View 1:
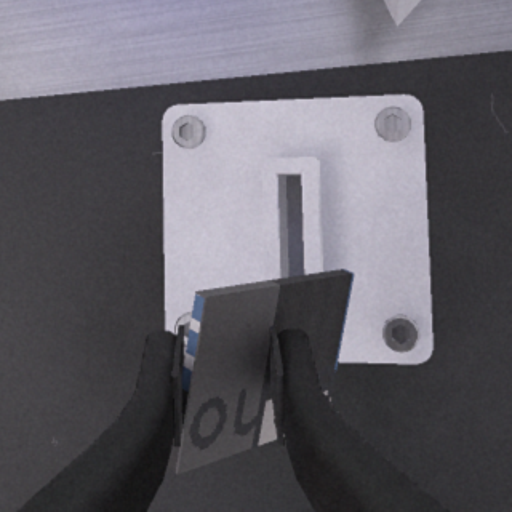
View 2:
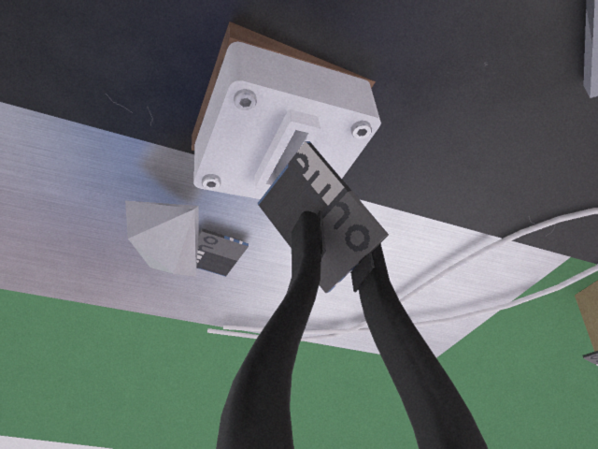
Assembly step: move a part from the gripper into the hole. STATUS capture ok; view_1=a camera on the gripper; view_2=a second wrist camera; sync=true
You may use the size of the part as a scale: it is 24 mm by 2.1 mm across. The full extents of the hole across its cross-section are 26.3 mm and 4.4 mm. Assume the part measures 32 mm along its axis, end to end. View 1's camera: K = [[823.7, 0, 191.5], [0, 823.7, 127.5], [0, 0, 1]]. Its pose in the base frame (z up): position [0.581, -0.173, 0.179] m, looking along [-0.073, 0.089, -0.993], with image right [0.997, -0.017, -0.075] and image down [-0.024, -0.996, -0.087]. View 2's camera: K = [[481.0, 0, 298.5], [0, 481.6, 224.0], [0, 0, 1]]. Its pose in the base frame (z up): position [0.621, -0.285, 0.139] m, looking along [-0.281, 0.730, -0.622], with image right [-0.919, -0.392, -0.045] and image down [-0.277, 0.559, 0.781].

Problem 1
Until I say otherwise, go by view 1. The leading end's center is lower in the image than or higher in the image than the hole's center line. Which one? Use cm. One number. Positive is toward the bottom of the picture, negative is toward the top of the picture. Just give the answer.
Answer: 1.4

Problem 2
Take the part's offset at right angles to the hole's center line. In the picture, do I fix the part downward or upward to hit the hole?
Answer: Fix it upward in the picture.

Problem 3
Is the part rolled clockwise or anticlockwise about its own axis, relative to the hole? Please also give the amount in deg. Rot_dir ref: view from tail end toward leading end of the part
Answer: 15 degrees clockwise

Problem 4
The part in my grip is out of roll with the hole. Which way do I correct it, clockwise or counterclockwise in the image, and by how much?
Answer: Counterclockwise, by 15°.

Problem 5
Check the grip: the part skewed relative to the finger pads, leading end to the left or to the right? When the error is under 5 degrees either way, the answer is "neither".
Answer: right

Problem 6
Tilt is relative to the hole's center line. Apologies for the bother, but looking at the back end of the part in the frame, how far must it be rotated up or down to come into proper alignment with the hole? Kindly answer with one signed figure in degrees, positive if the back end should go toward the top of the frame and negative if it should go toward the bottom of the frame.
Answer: +2°

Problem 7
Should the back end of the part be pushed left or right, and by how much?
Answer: Right, 33°

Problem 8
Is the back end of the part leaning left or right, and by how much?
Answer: Left, 33°

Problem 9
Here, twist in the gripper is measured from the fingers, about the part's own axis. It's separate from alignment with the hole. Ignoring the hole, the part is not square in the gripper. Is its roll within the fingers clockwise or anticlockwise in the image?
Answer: Clockwise

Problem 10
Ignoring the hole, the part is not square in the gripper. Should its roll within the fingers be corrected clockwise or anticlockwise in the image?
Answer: Anticlockwise
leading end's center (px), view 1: x=335, y=345
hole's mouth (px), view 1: x=291, y=245
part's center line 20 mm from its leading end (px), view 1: x=248, y=367
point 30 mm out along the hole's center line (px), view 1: x=268, y=257
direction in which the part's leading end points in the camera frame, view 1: [0.72, 0.03, 0.69]
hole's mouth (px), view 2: x=286, y=160
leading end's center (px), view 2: x=282, y=173
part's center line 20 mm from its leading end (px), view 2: x=327, y=229
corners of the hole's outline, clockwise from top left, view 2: x=295, y=130, x=308, y=133, x=277, y=187, x=265, y=184
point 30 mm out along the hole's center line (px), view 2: x=295, y=238
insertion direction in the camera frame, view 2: [-0.10, -0.82, 0.57]
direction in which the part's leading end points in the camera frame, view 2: [-0.59, -0.75, 0.29]
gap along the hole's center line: 2.0 cm
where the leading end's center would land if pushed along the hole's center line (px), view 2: x=276, y=122
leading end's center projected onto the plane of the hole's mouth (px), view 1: x=342, y=326

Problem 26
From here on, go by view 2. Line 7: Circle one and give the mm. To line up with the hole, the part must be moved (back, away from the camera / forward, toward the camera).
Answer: Back, away from the camera, 17 mm

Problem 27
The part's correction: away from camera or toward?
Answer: Away from the camera.
